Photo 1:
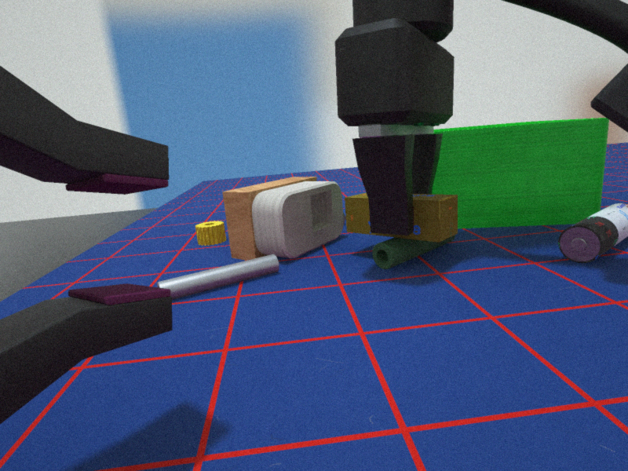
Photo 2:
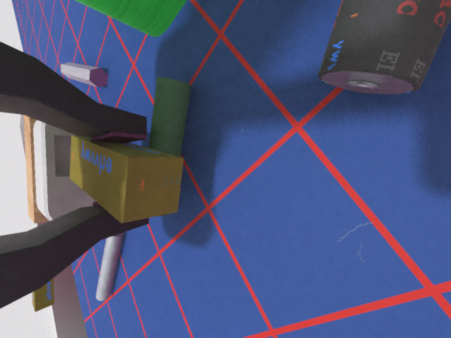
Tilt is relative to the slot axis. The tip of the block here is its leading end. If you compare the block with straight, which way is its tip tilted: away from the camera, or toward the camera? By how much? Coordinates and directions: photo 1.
Away from the camera, 7 degrees

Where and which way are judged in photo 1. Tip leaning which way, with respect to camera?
Away from the camera.
